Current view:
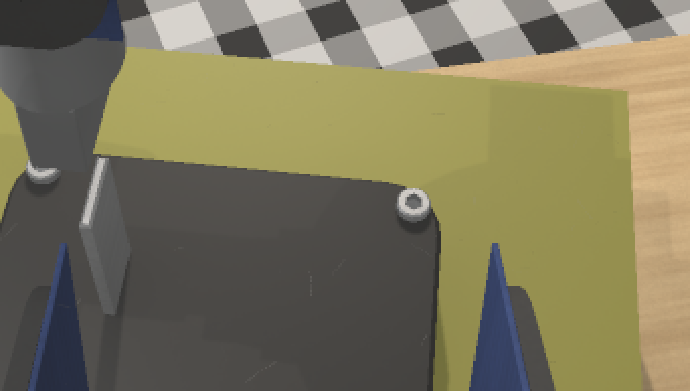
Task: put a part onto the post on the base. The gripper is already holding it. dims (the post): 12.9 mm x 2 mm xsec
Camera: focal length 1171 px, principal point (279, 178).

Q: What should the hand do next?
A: It's lined up and straight, so push it straight on.
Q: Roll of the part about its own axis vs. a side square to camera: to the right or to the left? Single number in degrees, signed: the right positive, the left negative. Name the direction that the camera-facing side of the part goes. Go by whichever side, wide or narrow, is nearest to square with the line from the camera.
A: -23
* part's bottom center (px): (74, 115)
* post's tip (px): (93, 190)
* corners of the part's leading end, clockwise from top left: (62, 61), (116, 67), (87, 174), (30, 167)
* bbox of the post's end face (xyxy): [82, 158, 105, 223]
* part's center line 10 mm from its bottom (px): (64, 69)
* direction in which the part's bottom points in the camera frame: [-0.01, 0.57, 0.82]
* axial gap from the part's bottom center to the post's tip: 1.86 cm
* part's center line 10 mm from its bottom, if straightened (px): (62, 70)
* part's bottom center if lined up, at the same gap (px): (74, 116)
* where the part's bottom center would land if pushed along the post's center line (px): (94, 190)
